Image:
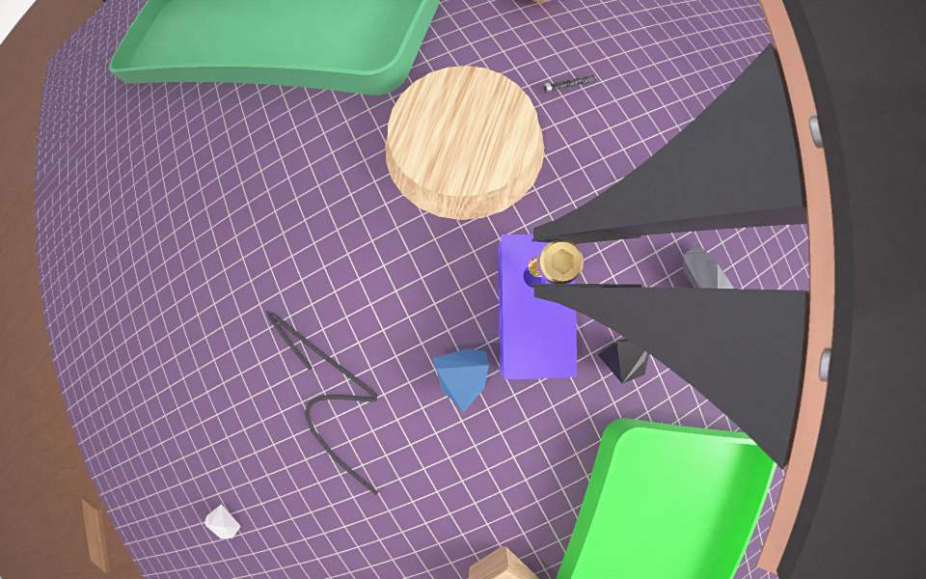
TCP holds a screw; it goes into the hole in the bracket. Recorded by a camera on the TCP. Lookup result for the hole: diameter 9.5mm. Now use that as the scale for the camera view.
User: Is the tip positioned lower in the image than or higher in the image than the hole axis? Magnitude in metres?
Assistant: 0.0026 m higher

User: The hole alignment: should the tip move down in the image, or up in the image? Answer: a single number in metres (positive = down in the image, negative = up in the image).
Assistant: 0.0026

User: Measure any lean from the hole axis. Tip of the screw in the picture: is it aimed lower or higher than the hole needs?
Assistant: higher

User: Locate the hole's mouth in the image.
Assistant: (534, 276)

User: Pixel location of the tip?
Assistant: (538, 266)

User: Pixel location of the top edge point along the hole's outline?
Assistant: (534, 264)

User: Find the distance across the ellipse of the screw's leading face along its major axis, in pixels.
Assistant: 20

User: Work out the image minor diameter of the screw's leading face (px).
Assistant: 20

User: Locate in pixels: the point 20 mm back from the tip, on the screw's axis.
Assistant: (547, 264)

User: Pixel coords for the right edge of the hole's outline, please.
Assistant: (546, 276)

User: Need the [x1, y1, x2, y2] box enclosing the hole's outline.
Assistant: [523, 264, 546, 287]

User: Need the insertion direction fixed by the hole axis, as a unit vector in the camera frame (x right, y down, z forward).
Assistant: [0.03, 0.09, 1.00]

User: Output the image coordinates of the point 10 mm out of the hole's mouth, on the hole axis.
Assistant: (538, 272)

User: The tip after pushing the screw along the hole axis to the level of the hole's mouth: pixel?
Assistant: (535, 269)
